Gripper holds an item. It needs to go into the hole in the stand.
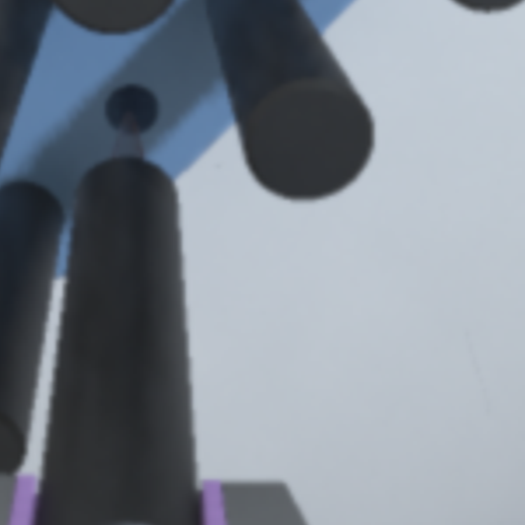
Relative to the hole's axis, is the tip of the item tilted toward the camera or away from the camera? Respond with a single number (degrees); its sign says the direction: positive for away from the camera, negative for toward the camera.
-5

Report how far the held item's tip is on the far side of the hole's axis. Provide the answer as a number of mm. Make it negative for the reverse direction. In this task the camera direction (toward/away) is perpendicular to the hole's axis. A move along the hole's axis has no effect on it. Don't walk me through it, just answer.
-2.8

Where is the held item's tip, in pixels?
(129, 117)

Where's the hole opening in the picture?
(132, 109)

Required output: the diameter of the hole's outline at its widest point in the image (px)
55 px

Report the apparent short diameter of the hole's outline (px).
51 px

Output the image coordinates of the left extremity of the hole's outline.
(104, 109)

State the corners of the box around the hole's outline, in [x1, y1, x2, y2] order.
[104, 84, 159, 135]

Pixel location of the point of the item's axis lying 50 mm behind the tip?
(125, 264)

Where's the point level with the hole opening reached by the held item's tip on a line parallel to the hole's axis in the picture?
(129, 96)
